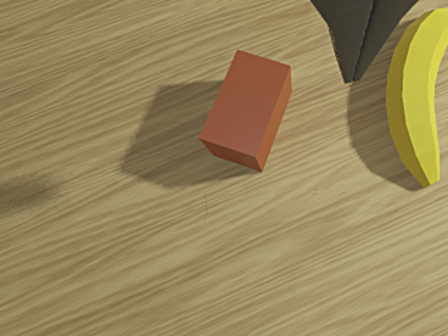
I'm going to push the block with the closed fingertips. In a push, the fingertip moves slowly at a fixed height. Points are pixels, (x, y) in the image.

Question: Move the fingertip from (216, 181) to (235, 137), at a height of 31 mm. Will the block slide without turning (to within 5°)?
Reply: Yes
